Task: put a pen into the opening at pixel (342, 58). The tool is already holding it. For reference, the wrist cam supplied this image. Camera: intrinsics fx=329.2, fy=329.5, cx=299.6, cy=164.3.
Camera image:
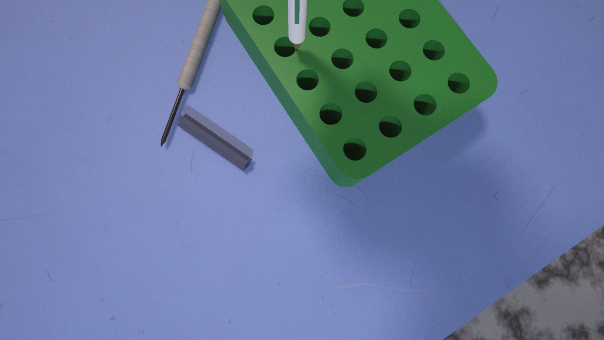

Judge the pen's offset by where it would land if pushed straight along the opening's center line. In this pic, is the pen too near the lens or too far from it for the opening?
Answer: Too far
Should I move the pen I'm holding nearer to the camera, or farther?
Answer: I should move it nearer.
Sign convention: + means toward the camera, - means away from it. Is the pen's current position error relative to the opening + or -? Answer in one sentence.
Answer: The error is -.
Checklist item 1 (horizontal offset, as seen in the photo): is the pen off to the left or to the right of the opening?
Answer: Left
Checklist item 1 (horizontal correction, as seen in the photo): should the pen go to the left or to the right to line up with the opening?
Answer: Right
